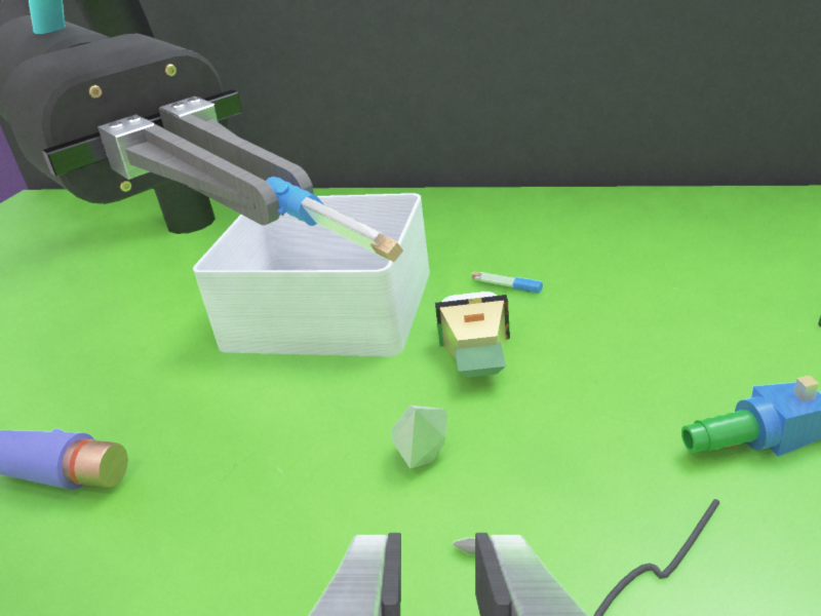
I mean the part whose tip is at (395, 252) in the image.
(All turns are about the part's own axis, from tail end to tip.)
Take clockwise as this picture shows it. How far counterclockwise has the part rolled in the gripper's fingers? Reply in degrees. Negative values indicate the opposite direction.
+28
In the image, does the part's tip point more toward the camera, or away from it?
Toward
